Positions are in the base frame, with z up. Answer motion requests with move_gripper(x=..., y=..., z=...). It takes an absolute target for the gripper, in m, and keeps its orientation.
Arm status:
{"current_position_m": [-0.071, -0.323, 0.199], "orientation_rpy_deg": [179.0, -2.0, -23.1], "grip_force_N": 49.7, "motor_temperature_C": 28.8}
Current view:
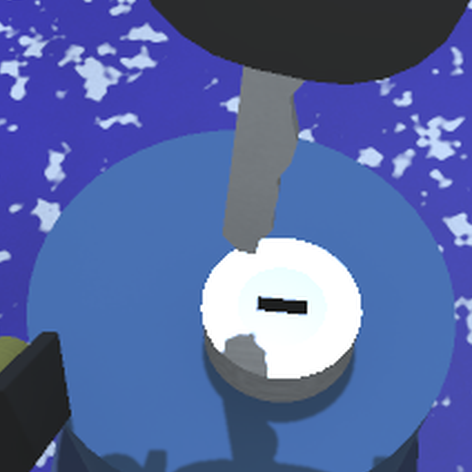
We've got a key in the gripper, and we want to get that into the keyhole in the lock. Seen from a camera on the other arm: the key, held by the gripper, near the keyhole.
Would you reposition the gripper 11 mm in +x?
move_gripper(x=-0.060, y=-0.323, z=0.199)
